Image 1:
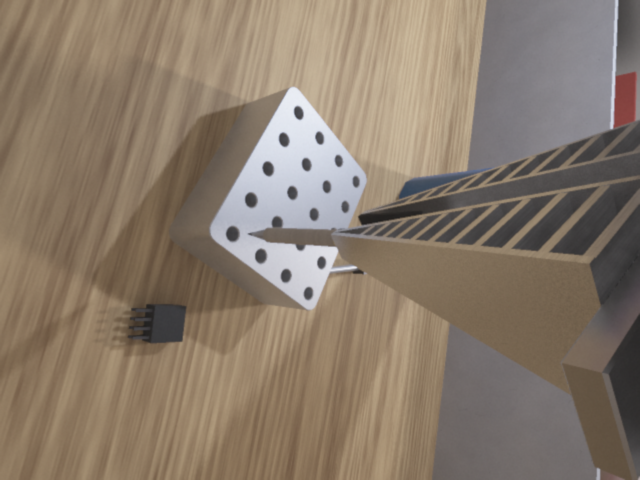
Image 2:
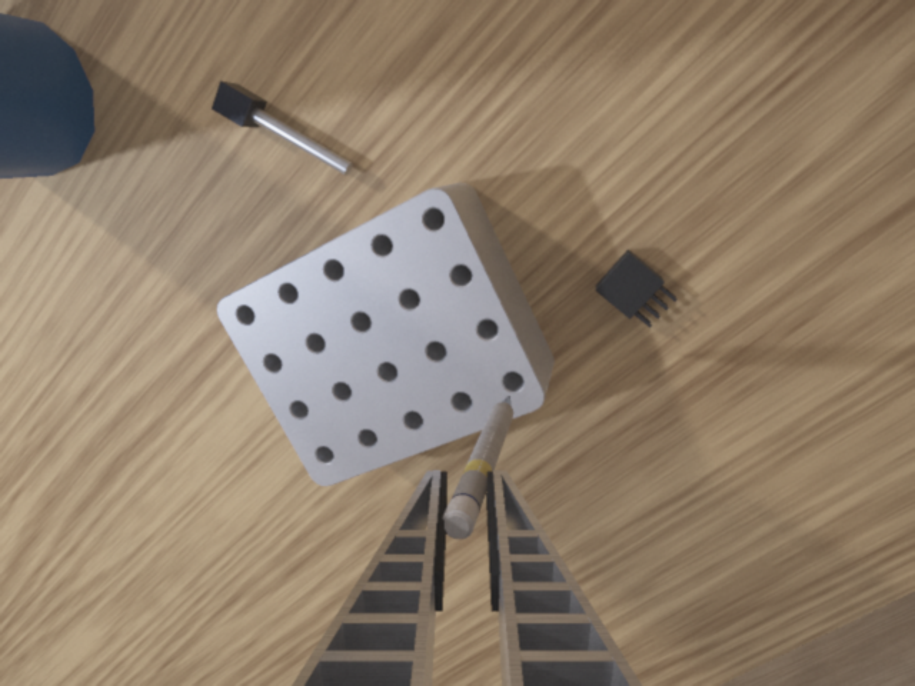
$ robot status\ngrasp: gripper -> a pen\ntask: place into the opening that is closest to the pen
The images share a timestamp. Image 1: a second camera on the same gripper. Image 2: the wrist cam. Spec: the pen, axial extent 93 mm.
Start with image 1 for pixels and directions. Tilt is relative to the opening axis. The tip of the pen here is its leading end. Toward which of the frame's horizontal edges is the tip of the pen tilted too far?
Toward the top edge

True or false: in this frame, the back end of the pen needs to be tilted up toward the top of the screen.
True
